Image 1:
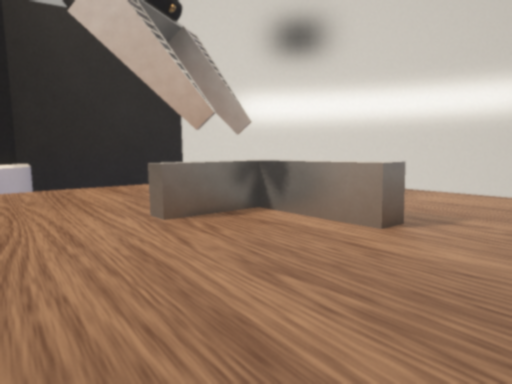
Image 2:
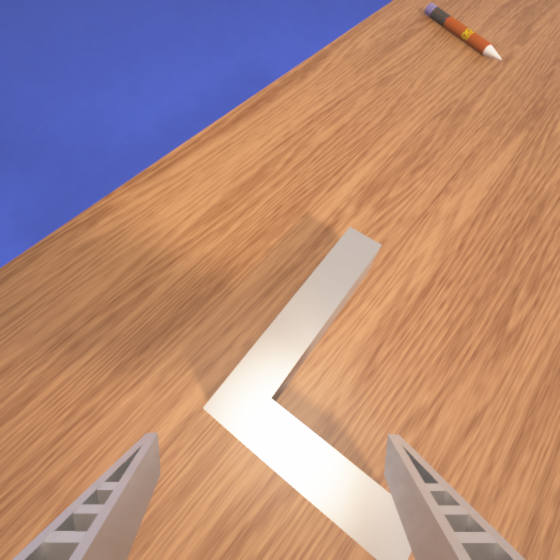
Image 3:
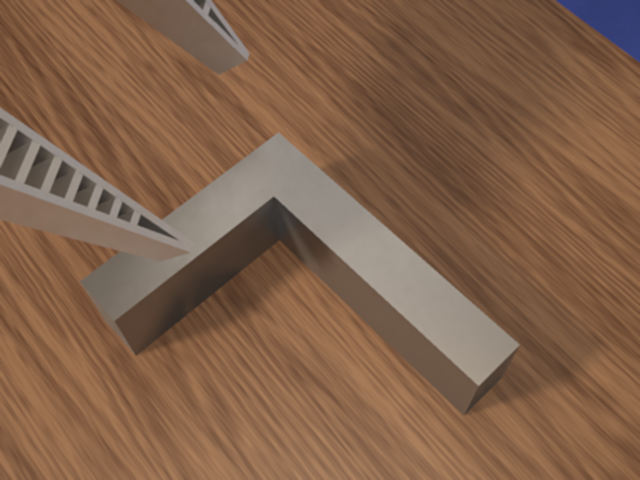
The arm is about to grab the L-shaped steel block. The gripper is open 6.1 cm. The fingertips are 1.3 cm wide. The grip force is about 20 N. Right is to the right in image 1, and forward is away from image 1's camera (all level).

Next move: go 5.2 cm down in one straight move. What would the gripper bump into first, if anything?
The L-shaped steel block
